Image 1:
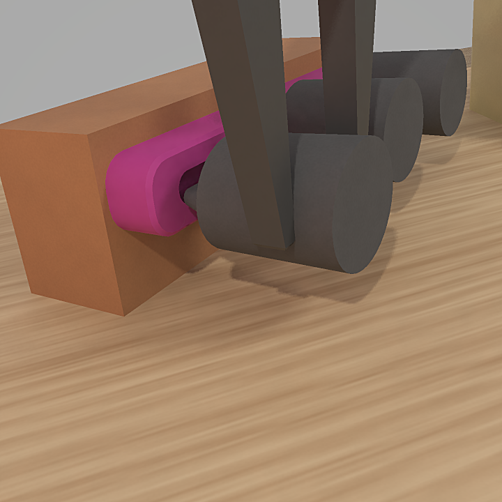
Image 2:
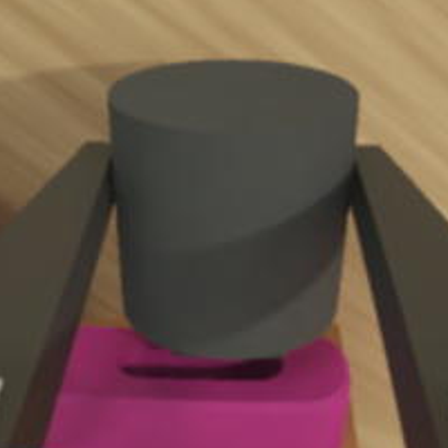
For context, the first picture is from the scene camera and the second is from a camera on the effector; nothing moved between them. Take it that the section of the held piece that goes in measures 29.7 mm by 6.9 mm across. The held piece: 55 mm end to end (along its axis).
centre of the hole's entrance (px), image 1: (209, 175)
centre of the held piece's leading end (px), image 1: (205, 187)
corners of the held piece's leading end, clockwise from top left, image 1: (183, 191), (224, 168), (226, 184), (185, 207)
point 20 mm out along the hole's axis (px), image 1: (261, 180)
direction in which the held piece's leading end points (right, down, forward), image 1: [-0.85, -0.14, 0.51]
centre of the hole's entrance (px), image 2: (199, 362)
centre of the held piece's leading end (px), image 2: (228, 350)
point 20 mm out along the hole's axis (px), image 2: (200, 280)
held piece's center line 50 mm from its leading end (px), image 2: (233, 119)
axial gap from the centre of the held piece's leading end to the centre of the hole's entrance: 0.20 cm
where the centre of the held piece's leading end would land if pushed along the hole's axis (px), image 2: (228, 357)
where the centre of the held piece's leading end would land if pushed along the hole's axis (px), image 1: (200, 187)
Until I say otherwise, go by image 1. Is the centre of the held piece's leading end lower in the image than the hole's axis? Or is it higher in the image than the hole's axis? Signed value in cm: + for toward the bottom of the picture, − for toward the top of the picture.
0.39
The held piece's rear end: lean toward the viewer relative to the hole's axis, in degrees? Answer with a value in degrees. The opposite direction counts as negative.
0
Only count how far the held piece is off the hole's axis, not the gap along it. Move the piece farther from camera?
Yes
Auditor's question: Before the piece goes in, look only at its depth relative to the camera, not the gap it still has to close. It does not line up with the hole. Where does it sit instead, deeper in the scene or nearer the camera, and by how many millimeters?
Nearer the camera, 4.6 mm
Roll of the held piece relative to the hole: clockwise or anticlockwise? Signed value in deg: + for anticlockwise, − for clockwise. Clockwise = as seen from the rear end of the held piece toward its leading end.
0
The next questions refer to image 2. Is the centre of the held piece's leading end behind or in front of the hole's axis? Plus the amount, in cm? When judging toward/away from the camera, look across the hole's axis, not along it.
behind, 0.18 cm
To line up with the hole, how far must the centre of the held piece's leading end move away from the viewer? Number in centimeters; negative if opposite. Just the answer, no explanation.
-0.18
